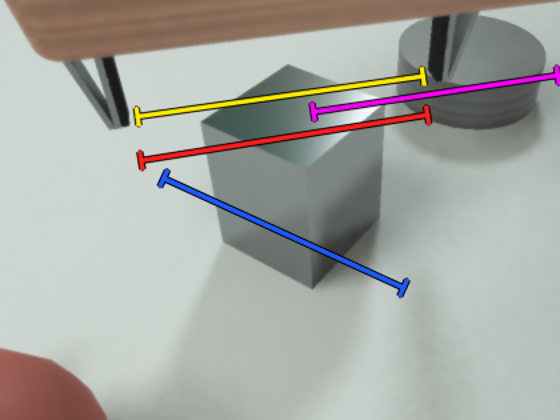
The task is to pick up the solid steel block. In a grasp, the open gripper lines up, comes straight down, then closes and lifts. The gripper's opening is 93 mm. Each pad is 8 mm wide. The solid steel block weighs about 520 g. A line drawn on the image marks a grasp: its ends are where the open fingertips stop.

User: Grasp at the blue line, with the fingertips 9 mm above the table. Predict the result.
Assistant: It's held firmly, and lifts cleanly.
